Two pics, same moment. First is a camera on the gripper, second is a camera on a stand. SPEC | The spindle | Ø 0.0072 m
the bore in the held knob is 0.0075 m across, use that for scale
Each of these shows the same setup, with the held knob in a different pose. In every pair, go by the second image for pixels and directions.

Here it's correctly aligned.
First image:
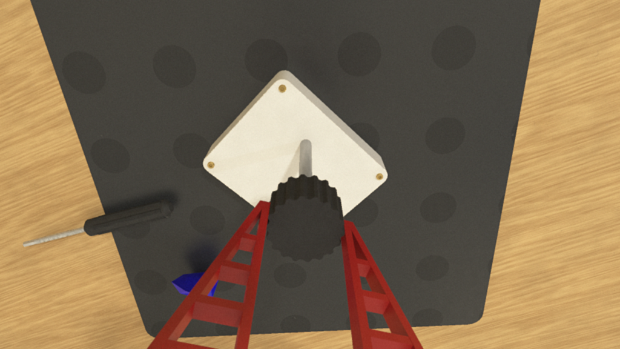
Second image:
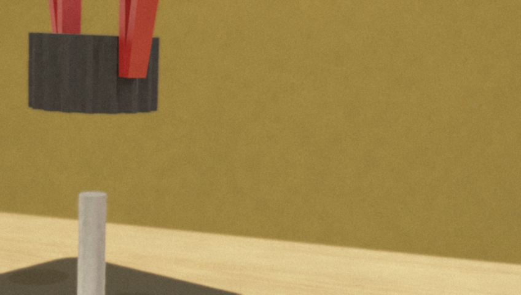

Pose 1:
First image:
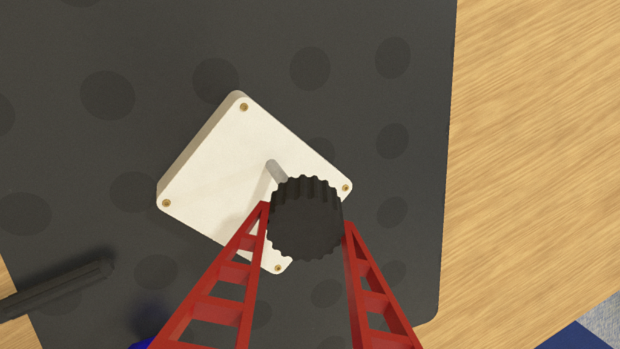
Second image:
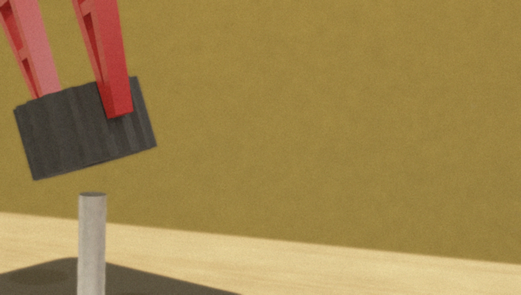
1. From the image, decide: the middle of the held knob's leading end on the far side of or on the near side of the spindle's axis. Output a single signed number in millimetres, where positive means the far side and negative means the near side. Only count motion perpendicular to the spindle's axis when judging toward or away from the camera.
-2
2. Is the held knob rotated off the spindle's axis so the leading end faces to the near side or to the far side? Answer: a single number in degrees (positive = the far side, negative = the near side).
-10.8
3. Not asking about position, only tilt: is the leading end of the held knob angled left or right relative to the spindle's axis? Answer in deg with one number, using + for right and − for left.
16.7
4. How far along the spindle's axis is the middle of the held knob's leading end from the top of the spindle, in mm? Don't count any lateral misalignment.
9 mm

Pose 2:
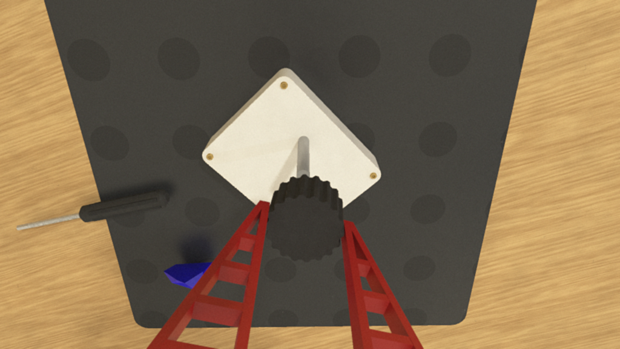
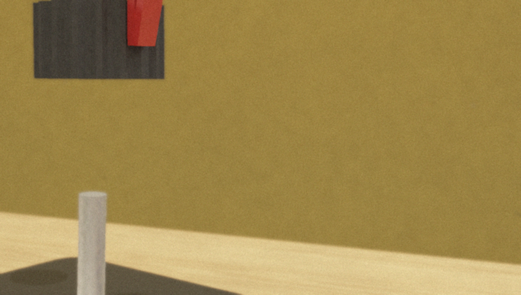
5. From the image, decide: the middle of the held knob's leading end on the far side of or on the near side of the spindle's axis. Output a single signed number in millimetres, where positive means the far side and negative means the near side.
-1
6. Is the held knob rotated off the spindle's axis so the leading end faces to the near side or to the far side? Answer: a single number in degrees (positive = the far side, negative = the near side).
-3.5
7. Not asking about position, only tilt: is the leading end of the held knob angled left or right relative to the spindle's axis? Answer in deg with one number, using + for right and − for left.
1.4
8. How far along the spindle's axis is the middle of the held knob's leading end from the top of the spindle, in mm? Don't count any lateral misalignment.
31 mm

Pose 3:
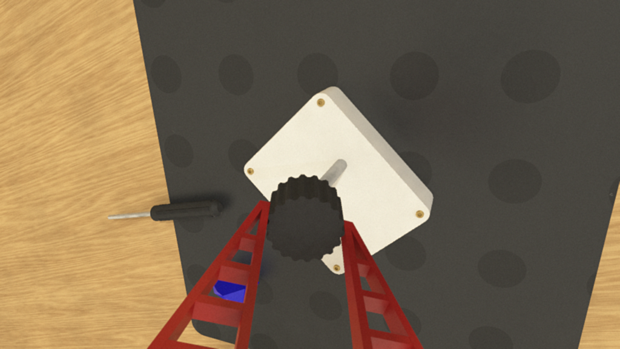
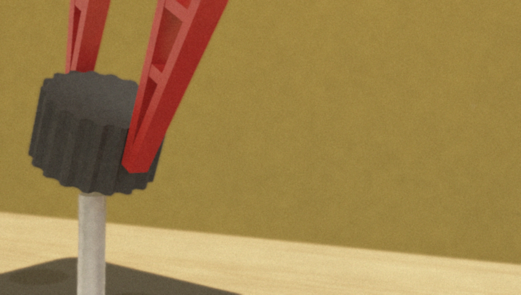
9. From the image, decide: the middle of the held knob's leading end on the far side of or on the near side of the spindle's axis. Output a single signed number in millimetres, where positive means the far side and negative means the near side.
0
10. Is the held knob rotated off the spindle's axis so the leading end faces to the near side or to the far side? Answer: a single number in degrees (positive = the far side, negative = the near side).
19.5
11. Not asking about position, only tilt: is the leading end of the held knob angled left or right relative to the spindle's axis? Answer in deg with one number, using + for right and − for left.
-10.4
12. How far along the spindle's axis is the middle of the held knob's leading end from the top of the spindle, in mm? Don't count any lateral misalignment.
9 mm
